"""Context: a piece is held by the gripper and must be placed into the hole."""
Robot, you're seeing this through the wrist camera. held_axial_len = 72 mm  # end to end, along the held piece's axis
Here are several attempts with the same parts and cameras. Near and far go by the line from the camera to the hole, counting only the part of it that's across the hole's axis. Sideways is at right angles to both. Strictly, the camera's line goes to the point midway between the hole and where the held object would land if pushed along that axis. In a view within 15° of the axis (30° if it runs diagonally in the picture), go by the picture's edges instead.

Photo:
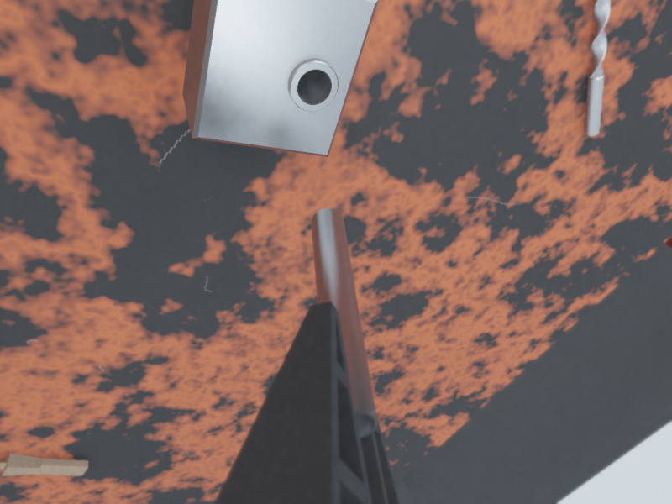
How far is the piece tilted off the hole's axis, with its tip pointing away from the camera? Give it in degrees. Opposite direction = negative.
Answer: 8

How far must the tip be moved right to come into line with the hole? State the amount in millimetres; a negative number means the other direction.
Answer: 19

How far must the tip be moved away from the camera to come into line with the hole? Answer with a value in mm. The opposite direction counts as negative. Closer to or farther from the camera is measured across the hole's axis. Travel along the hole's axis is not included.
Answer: -26
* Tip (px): (327, 222)
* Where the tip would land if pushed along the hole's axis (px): (302, 174)
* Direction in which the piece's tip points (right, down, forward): [-0.08, -0.62, 0.78]

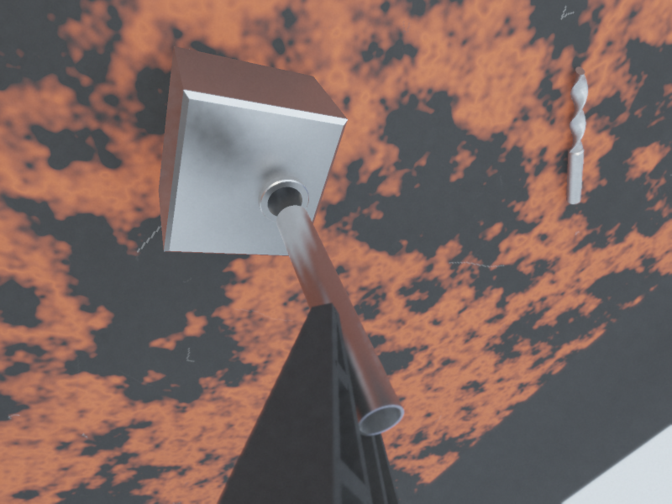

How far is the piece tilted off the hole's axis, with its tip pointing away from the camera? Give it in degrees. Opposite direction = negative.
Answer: 0

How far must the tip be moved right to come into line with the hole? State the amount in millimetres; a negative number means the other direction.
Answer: 0

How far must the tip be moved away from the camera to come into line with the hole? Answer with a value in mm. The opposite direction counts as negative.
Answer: 0
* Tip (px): (292, 219)
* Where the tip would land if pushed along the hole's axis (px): (285, 202)
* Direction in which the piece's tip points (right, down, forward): [-0.32, -0.62, 0.72]

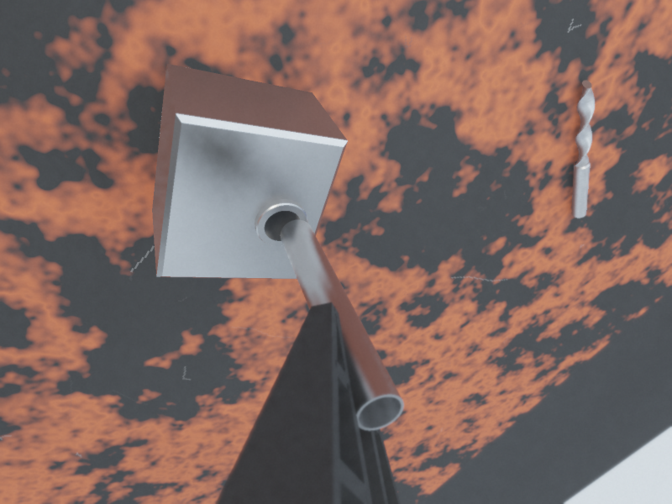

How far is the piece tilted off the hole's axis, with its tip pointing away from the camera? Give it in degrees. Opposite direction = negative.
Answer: 7

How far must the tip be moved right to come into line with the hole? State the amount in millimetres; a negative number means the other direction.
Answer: -3

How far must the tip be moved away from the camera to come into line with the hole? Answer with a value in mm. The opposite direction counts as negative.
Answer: -4
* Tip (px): (296, 233)
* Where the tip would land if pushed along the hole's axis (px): (295, 232)
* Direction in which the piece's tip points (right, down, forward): [-0.30, -0.53, 0.79]

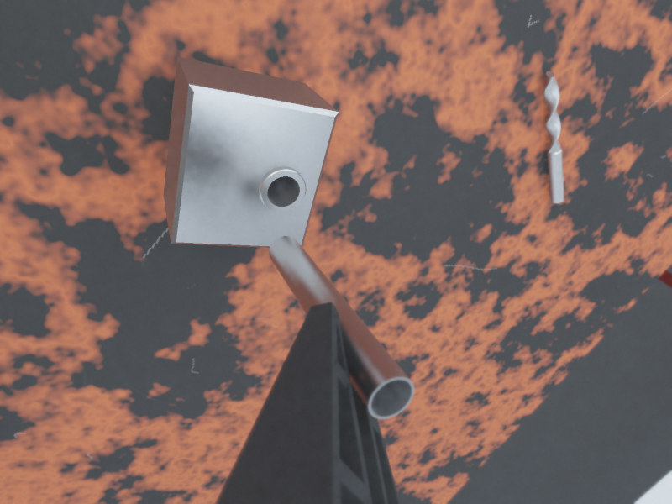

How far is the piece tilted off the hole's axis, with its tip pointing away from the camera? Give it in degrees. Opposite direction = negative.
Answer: 6

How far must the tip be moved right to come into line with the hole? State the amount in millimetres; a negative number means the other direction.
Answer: 9

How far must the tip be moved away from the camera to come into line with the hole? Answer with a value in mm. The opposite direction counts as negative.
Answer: -7
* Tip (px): (284, 250)
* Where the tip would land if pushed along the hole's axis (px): (268, 219)
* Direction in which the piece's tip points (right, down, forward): [-0.39, -0.41, 0.83]

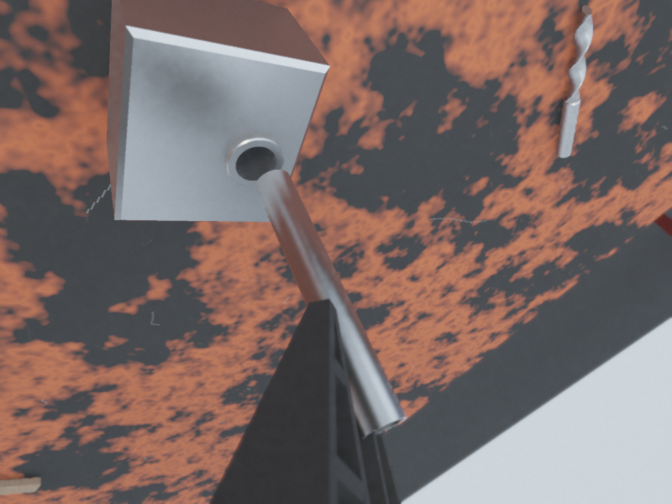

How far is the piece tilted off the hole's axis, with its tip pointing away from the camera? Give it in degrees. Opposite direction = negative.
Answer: -11

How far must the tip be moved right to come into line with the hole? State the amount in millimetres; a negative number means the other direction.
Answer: -2

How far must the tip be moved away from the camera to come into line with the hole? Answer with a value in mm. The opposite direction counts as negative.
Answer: -5
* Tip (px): (273, 182)
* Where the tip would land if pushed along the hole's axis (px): (268, 172)
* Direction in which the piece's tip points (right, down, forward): [-0.40, -0.80, 0.45]
